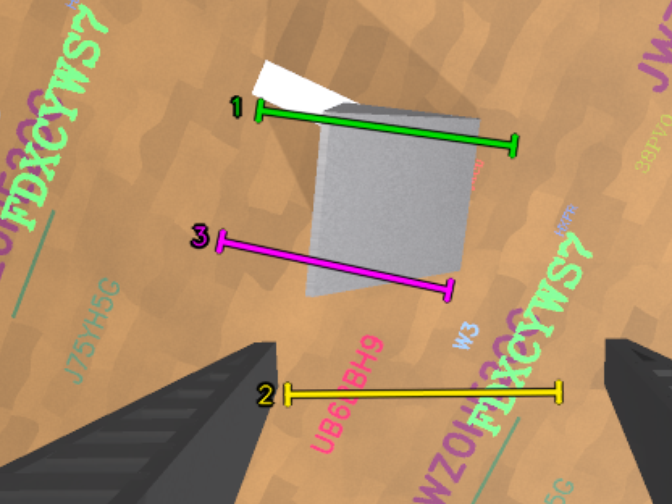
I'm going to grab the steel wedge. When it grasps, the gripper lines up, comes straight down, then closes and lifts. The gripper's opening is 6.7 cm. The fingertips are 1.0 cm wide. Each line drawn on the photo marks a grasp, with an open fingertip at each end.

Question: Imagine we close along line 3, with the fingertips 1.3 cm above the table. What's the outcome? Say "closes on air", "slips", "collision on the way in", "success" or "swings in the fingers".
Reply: swings in the fingers
